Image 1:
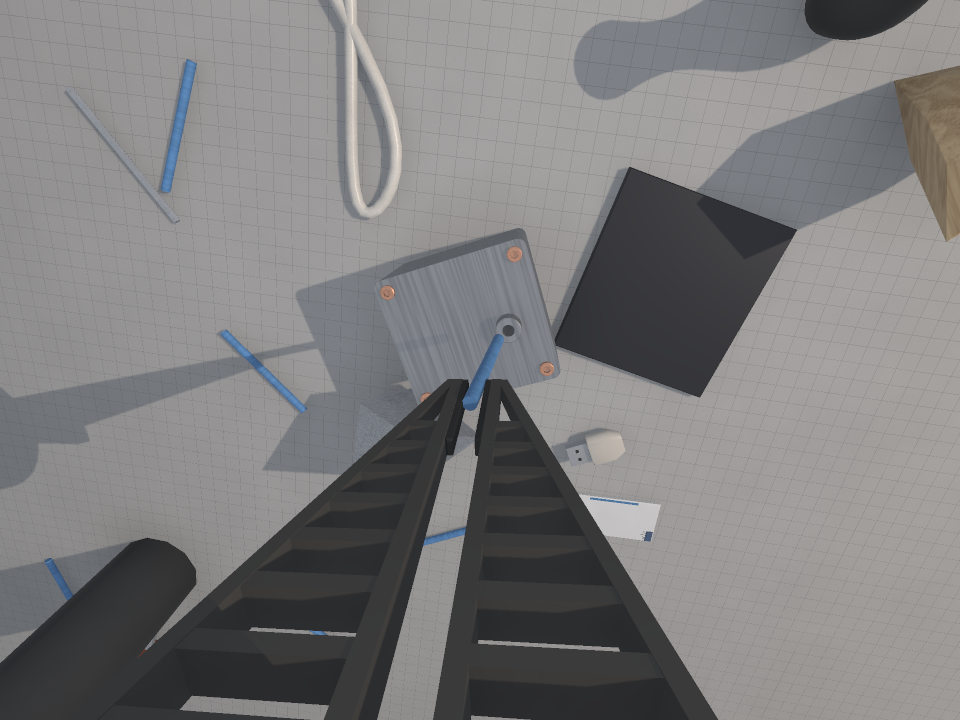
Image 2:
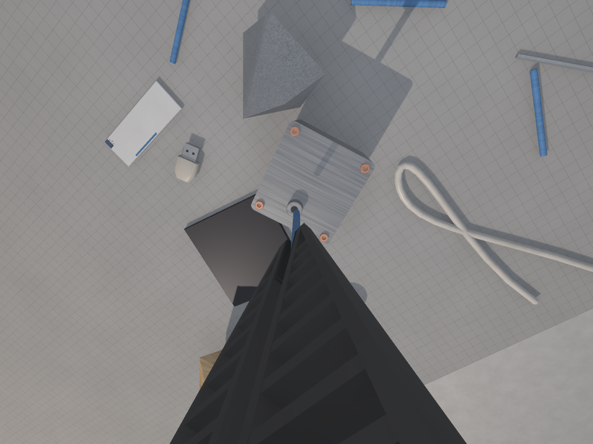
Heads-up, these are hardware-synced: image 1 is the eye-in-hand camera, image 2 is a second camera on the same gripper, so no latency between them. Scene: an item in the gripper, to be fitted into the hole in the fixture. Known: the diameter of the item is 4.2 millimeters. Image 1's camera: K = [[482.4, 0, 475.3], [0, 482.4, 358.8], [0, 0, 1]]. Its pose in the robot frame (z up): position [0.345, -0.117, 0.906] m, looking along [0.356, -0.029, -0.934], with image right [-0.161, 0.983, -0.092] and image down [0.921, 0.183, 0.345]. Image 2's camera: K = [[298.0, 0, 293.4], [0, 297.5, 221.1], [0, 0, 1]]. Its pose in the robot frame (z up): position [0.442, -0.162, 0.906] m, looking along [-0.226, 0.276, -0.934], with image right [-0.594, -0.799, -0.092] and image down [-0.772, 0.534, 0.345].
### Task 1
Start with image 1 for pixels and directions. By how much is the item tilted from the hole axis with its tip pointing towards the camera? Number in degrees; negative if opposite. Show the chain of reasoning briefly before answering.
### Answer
Tip at [498, 339]
50 mm back along its center line: [477, 387]
If it were straight, that would be at [490, 392]
The difference has a component of 3.2 px towards the camera
At about 3.18 px/mm, that's 3.2 / 3.18 = 1.0 mm
Its tail end leans asin(1.0 / 50) = 1° that way, so its tip points away from the camera
Answer: -1

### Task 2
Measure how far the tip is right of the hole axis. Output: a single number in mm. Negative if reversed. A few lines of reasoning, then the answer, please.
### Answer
Tip at [498, 339], hole at [508, 330]
Gap along the axis ≈ 13.0 mm
Pushed straight in, it lands at [500, 329]
Its miss has a component of 8.3 px left
Scale that way ≈ 2.45 px/mm
Offset = 8.3 / 2.45 = 3.4 mm
Answer: -3.4

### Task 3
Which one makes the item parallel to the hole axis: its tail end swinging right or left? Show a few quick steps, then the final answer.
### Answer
Tip at [498, 339]
50 mm back along its center line: [477, 387]
If it were straight, that would be at [490, 392]
The difference has a component of 13.8 px left
At about 3.48 px/mm, that's 13.8 / 3.48 = 4.0 mm
Its tail end leans asin(4.0 / 50) = 5° that way, so its tip points right
Answer: right
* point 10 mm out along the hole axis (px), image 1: [507, 338]
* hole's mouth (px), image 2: [294, 209]
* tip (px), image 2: [296, 212]
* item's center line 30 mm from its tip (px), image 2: [296, 228]
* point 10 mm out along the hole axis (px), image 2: [292, 214]
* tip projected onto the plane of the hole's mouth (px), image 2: [298, 206]

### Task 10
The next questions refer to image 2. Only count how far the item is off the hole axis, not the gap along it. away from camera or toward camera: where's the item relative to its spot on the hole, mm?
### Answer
toward camera, 2.7 mm

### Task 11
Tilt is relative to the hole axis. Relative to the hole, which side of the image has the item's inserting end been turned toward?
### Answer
Left

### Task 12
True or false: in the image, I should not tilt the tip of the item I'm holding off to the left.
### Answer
True

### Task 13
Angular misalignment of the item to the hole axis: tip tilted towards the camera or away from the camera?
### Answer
away

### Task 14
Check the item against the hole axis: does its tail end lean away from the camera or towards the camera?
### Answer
towards
